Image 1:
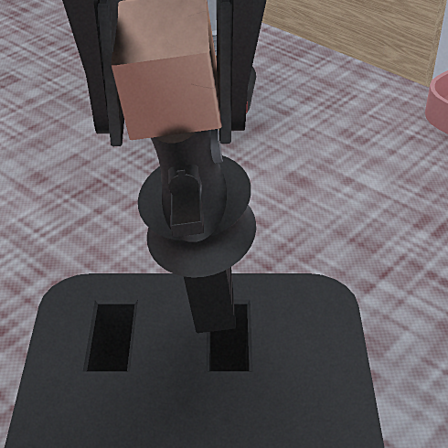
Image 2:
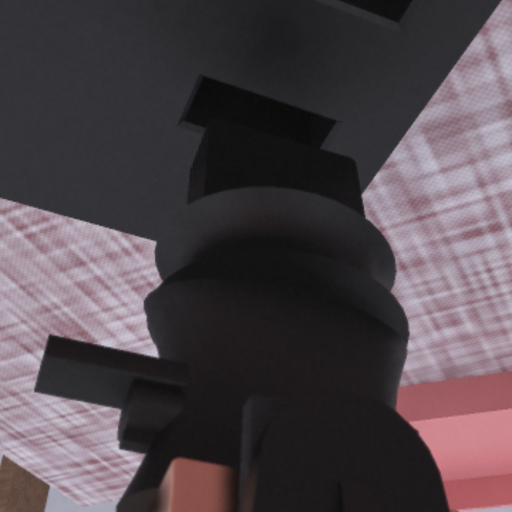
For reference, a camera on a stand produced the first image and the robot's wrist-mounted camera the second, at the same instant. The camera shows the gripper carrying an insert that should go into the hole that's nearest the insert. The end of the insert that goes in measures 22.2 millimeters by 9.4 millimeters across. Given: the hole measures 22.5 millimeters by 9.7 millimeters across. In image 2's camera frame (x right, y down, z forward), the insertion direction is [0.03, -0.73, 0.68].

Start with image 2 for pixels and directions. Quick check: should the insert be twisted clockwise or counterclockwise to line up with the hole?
clockwise
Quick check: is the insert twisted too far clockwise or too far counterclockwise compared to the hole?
counterclockwise
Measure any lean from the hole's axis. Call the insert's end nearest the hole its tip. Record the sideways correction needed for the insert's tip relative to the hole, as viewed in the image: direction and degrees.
Right, 2.3°
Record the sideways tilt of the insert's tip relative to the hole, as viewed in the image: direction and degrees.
Left, 2.3°
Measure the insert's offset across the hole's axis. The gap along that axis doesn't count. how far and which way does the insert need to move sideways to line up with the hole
2.1 mm left
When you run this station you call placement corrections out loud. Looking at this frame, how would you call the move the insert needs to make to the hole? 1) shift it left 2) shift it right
1
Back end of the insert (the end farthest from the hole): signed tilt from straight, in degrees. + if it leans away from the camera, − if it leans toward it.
-7.2°
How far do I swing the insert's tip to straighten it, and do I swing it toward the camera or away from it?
7.2°, toward the camera
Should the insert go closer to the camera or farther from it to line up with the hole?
Farther
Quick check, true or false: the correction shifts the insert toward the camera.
False
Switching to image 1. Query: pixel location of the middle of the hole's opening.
[229, 333]
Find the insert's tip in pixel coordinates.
[214, 298]
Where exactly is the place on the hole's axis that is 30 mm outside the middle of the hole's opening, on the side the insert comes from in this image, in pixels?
[229, 244]
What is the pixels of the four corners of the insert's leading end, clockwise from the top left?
[195, 270], [230, 266], [235, 328], [197, 333]
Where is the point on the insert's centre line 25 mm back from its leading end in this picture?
[199, 221]
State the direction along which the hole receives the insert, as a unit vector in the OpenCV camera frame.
[-0.01, 0.78, 0.62]
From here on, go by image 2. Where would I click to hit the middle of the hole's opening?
[259, 124]
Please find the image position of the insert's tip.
[272, 161]
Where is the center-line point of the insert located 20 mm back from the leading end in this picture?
[276, 254]
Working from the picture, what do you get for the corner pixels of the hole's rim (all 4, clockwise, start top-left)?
[202, 79], [336, 124], [311, 165], [183, 124]
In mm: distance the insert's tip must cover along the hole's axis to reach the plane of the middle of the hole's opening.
11.7 mm
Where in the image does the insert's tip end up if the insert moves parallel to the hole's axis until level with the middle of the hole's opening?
[273, 110]
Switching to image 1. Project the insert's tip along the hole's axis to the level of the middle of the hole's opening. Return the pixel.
[214, 331]
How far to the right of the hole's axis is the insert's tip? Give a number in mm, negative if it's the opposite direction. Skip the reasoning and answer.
-3.5
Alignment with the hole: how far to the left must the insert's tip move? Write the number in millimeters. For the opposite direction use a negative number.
-3.5
